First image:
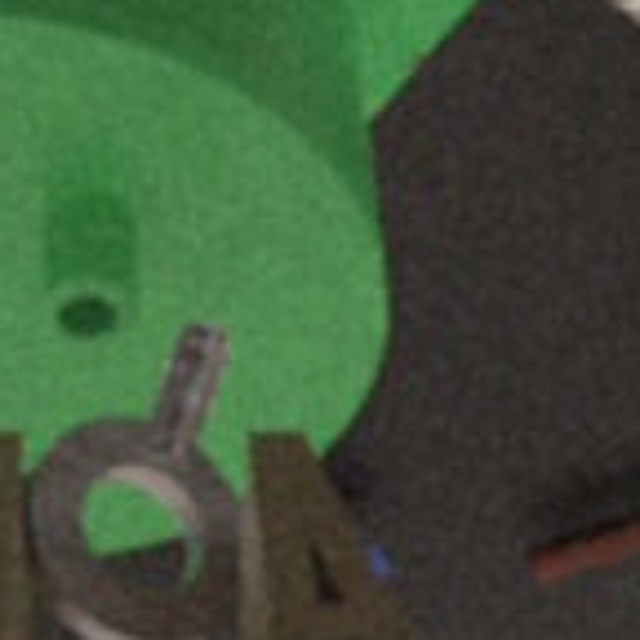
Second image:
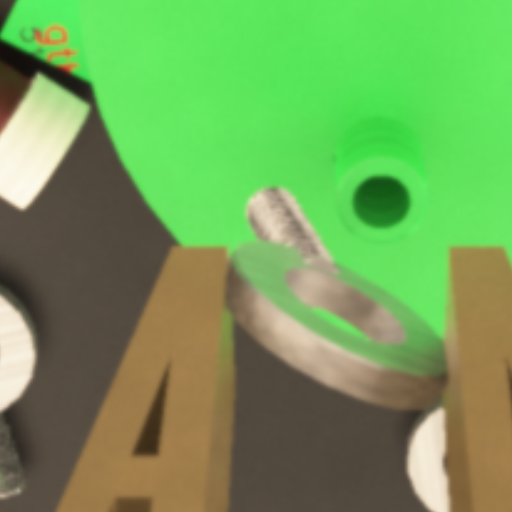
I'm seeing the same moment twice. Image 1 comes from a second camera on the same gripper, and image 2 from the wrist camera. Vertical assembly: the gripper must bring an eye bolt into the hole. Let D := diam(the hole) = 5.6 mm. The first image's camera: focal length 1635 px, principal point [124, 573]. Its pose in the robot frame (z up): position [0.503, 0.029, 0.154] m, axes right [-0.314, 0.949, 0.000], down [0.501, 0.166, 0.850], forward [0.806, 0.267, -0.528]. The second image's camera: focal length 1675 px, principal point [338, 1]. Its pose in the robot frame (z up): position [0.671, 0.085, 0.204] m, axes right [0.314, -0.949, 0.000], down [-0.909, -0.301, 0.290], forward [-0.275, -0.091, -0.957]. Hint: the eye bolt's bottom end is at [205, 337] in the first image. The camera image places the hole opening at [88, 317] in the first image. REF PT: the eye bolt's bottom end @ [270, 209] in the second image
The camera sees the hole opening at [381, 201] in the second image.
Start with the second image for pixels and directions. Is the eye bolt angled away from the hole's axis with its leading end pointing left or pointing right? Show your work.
Leading end at [270, 209]
30 mm back along its center line: [364, 368]
If it were straight, that would be at [255, 368]
The difference has a component of 109.4 px right
At about 12.95 px/mm, that's 109.4 / 12.95 = 8.4 mm
Its back end leans asin(8.4 / 30) = 16° that way, so its leading end points left
Final answer: Left
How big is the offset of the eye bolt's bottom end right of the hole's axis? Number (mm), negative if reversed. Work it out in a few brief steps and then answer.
Leading end at [270, 209], hole at [381, 201]
Gap along the axis ≈ 2.2 mm
Pushed straight in, it lands at [271, 200]
Its miss has a component of 110.1 px left
Scale that way ≈ 10.5 px/mm
Offset = 110.1 / 10.5 = 10.5 mm
Final answer: -10.5
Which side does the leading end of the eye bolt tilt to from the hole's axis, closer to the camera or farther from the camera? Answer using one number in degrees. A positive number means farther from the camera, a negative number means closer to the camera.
-1
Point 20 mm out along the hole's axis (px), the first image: [85, 501]
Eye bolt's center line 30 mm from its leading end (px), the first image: [109, 612]
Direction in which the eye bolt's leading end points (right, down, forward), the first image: [0.28, -0.80, 0.52]
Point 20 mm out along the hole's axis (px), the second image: [387, 298]
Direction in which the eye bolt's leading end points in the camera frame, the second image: [-0.28, -0.30, 0.91]
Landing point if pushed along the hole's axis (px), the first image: [204, 318]
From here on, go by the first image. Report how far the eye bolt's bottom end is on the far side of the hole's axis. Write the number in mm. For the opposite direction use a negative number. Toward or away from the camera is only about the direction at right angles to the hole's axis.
0.4
